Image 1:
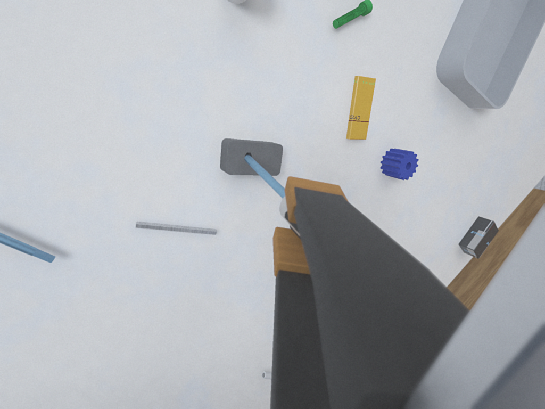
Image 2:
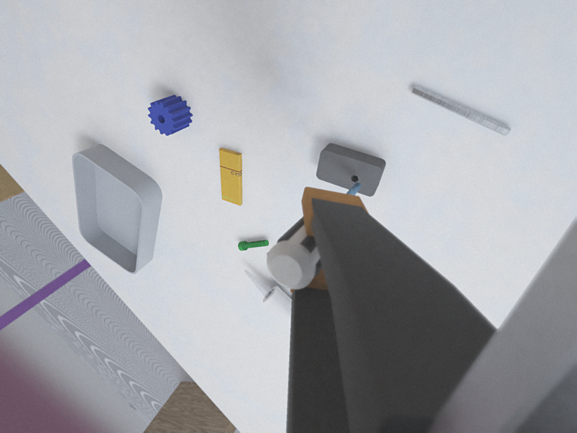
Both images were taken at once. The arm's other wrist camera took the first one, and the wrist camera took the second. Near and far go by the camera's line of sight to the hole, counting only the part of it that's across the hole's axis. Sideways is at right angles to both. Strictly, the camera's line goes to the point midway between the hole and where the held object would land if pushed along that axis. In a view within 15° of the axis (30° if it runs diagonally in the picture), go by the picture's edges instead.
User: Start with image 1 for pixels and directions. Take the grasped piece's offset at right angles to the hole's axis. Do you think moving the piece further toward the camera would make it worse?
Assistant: Yes

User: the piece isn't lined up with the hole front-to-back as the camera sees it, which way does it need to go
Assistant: back, away from the camera

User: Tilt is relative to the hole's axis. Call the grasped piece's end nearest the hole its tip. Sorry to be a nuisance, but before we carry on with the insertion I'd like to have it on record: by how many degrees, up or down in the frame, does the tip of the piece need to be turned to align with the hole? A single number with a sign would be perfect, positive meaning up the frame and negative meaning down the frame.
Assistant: -11°

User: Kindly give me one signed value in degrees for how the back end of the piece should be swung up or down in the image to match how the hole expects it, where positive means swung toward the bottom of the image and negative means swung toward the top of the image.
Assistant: -11°

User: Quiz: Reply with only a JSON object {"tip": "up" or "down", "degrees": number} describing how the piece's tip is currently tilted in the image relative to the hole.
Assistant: {"tip": "up", "degrees": 11}

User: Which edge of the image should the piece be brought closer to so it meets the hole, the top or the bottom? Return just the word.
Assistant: top

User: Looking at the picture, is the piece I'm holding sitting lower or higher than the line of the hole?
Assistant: lower

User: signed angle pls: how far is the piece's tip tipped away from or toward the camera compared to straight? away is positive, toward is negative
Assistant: -5°
